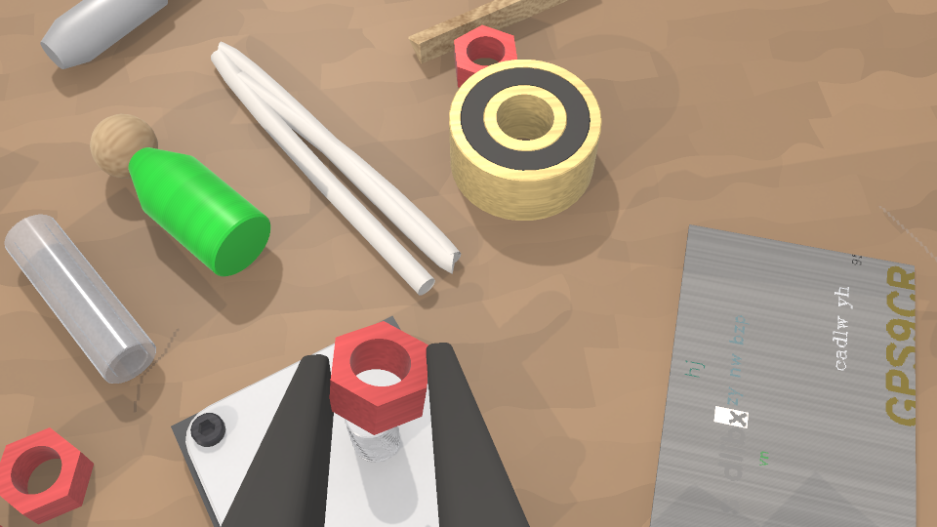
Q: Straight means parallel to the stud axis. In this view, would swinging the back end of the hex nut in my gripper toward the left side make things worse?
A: No
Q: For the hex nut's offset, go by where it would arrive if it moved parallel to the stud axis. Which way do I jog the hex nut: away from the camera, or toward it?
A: away
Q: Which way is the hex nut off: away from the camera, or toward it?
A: toward
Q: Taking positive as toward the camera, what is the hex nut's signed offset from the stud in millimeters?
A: +2.8 mm
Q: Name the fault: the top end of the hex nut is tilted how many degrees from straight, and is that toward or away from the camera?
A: 13 degrees away from the camera
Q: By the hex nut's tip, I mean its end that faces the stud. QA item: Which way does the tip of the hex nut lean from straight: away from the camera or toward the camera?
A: The tip leans 13° toward the camera.
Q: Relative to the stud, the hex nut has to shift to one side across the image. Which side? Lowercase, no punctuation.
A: left
